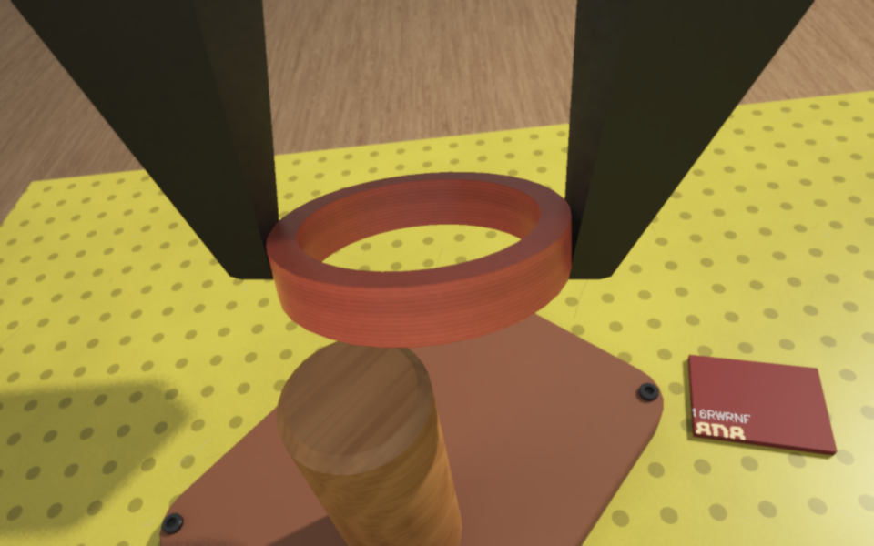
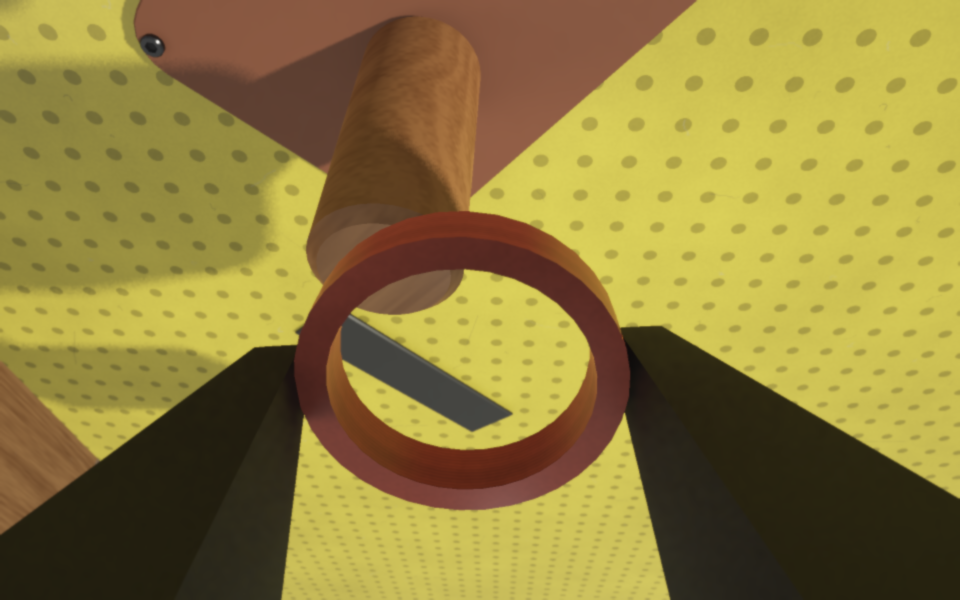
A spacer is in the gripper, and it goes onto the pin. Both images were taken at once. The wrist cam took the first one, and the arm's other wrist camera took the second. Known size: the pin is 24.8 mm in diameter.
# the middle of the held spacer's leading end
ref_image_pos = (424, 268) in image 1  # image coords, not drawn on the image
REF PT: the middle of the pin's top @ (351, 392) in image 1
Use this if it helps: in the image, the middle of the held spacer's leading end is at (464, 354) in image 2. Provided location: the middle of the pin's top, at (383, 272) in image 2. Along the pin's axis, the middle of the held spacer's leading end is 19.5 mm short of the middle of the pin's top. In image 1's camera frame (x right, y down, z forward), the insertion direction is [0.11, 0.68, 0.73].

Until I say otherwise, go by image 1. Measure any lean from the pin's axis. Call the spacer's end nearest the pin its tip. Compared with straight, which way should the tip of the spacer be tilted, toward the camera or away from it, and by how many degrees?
Away from the camera, 20°
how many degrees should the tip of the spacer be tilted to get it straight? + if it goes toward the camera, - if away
-20°
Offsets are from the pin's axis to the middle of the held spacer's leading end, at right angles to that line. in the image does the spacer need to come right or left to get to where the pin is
left
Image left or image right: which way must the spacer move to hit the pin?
Image left
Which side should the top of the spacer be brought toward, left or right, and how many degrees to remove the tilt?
Left, 6°
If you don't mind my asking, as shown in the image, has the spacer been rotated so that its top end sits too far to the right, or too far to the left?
Its top end sits 6° too far to the right.
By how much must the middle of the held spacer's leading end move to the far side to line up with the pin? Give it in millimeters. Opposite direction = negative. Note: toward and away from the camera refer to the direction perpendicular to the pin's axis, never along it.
-2.4
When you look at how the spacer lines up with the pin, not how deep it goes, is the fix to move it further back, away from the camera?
No
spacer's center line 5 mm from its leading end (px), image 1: (420, 235)
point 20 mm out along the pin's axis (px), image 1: (317, 310)
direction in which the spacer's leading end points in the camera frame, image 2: [0.03, -0.49, 0.87]
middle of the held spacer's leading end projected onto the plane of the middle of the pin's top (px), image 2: (472, 245)
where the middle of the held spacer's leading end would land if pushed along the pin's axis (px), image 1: (439, 352)
